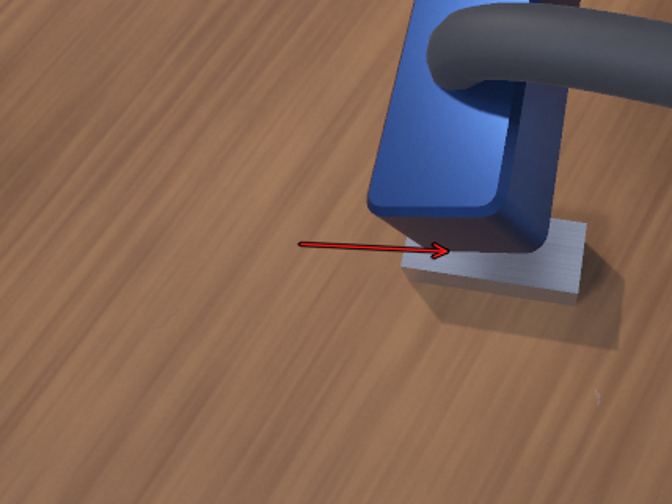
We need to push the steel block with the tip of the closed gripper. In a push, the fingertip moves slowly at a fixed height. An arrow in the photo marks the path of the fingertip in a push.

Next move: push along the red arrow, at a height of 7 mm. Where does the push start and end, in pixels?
From (300, 244) to (446, 251)

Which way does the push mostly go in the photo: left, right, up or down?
right

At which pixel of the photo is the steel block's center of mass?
(495, 252)

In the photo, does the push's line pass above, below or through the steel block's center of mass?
Through it

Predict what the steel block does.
It slides along with almost no turn.
